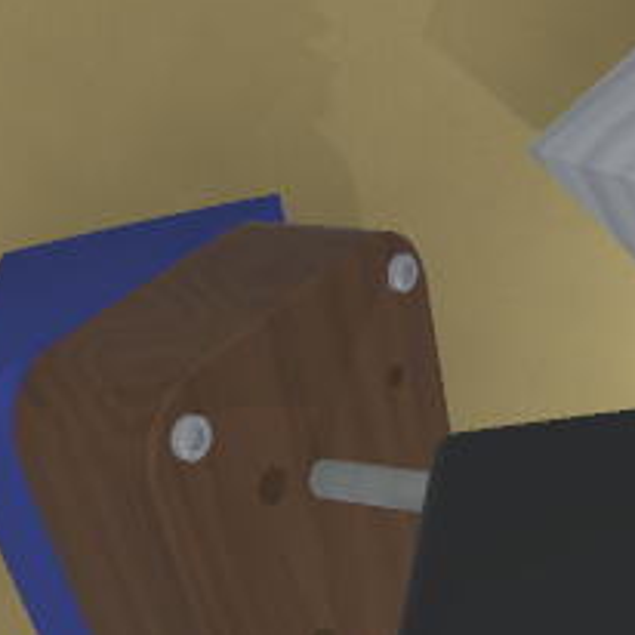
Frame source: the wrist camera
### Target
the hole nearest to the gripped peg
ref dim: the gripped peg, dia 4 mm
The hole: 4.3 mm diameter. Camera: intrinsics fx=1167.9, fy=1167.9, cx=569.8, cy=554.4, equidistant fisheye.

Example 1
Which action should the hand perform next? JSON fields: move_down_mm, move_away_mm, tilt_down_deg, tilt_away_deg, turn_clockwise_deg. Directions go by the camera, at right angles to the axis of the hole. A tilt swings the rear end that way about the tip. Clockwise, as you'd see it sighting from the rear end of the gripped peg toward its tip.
{"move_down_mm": 1.8, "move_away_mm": -7.1, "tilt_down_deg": 4, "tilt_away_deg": 3, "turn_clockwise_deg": 0}
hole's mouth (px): (273, 484)
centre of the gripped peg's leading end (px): (320, 477)
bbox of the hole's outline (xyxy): [259, 463, 286, 505]
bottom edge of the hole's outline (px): (268, 505)
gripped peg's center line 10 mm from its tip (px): (396, 488)
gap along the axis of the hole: 0.3 mm
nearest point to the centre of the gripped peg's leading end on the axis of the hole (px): (275, 485)
